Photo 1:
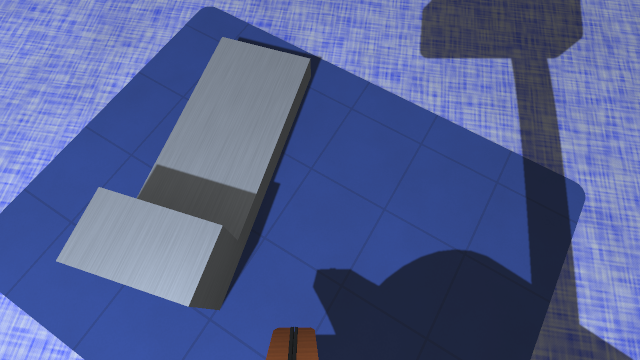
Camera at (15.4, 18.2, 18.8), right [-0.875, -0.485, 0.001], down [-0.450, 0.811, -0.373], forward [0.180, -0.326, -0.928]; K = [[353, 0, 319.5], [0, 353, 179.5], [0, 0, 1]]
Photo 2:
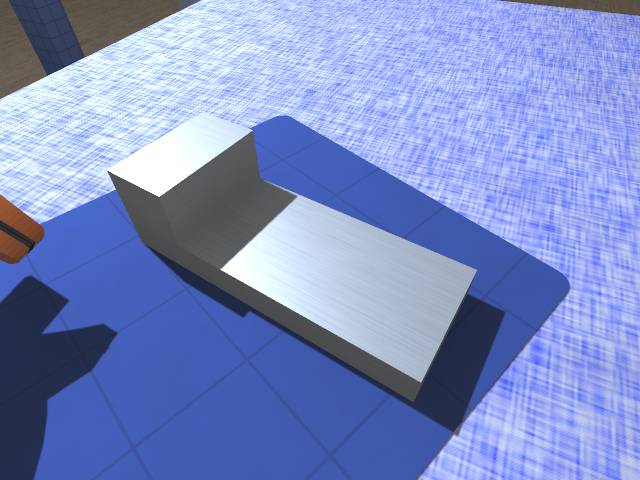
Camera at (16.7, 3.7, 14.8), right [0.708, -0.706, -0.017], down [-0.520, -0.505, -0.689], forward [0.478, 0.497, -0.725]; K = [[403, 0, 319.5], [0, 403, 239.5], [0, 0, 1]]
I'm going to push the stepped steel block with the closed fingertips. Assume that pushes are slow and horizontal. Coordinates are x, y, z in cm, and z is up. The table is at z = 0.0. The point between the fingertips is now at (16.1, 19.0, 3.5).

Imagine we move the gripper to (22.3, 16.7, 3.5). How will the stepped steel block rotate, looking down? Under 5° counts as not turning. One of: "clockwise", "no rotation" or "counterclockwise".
clockwise

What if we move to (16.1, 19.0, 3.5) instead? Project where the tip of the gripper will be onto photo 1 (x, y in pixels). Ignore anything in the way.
(294, 332)

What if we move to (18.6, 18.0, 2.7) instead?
(258, 279)
